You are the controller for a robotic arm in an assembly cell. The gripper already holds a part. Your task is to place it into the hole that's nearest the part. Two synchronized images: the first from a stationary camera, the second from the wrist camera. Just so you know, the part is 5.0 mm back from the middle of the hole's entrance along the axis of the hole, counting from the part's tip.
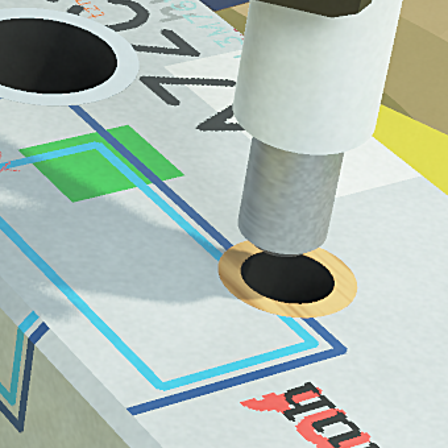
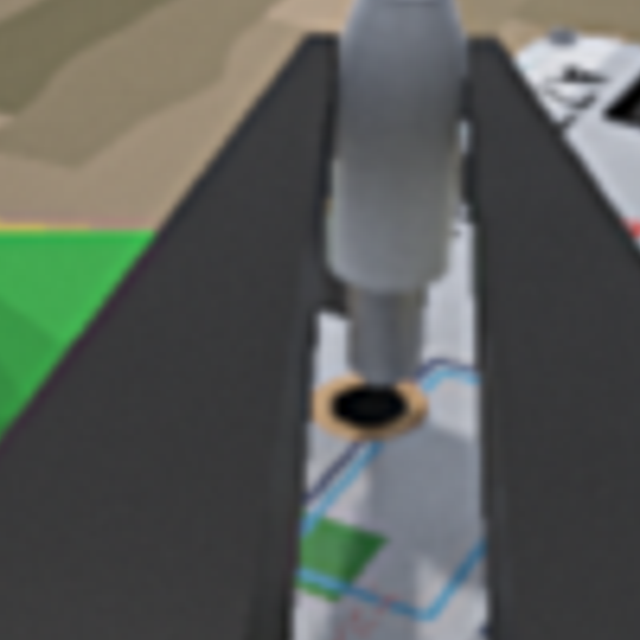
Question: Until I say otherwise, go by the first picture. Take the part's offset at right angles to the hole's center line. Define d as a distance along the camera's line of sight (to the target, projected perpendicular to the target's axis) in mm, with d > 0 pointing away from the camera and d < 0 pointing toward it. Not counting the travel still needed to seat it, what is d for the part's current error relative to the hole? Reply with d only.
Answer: -1
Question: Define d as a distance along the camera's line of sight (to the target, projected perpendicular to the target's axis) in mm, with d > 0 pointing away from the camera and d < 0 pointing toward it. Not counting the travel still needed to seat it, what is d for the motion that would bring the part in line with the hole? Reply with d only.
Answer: 1
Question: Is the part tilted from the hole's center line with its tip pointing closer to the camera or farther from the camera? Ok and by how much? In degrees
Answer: farther, 3.1 degrees
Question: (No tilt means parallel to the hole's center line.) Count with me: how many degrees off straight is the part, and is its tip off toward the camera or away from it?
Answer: 3.1 degrees, away from the camera.
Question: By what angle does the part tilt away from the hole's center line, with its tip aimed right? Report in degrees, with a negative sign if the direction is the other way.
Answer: 0.6
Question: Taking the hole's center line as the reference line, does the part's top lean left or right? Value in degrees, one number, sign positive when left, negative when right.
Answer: 0.6
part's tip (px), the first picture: [280, 238]
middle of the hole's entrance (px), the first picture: [287, 277]
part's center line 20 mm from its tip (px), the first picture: [314, 58]
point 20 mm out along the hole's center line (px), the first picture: [324, 97]
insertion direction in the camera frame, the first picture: [-0.07, 0.81, 0.58]
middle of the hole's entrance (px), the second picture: [368, 406]
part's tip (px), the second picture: [383, 372]
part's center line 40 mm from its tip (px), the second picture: [404, 32]
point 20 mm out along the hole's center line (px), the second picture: [367, 248]
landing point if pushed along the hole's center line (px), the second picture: [383, 410]
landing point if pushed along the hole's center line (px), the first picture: [271, 281]
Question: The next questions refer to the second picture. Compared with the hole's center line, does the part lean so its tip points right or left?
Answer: left
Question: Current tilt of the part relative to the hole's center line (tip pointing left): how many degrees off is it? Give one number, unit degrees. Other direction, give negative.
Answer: 3.1
